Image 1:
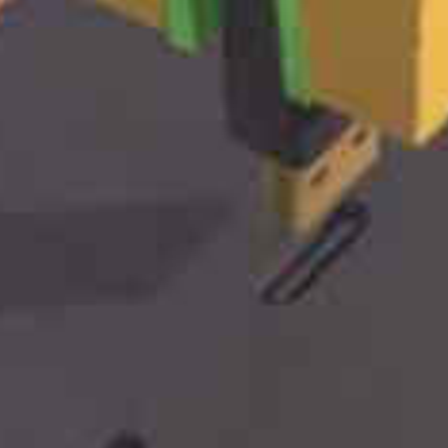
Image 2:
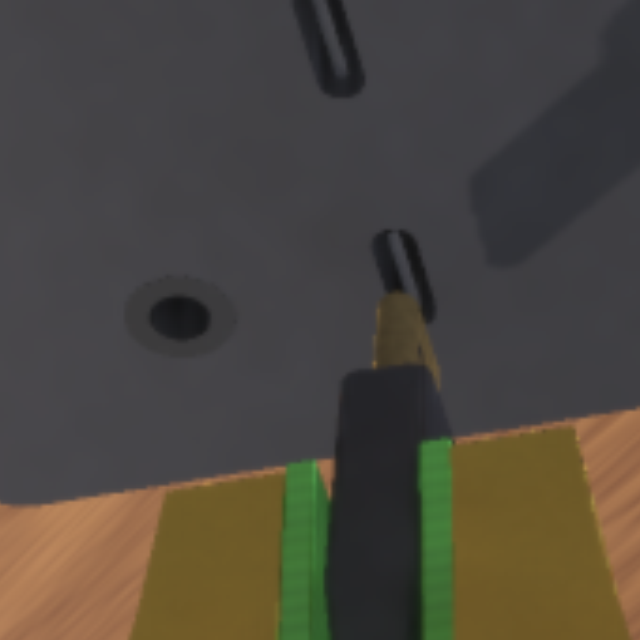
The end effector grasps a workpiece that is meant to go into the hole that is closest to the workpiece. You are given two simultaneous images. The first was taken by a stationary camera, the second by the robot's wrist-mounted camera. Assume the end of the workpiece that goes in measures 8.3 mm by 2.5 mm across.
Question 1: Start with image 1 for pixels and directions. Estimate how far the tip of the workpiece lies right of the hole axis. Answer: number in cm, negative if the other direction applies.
0.08
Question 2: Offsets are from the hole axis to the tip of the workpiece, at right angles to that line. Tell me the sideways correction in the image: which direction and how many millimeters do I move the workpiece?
Left, 0.8 mm
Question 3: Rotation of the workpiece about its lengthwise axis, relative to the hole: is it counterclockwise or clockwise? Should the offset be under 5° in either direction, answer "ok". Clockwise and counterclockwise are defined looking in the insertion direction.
ok
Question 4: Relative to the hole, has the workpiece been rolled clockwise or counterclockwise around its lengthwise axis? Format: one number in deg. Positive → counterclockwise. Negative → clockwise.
0
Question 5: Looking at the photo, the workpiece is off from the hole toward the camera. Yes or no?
No
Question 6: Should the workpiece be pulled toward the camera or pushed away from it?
pulled
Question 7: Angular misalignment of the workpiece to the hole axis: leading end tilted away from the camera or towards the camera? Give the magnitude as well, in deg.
Away, 2°
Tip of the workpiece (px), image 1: (322, 188)
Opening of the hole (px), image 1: (313, 251)
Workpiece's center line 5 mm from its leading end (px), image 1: (321, 125)
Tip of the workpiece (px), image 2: (409, 336)
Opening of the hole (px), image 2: (404, 278)
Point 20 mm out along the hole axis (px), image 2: (407, 526)
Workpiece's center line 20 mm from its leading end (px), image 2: (393, 600)
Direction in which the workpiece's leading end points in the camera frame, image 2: [0.05, -0.64, 0.77]
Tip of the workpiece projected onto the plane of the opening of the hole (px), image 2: (408, 292)
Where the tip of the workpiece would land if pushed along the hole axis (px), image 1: (327, 237)
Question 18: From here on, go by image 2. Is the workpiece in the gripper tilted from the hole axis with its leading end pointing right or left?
Right
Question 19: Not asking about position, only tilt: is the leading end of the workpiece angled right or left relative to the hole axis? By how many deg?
Right, 3°
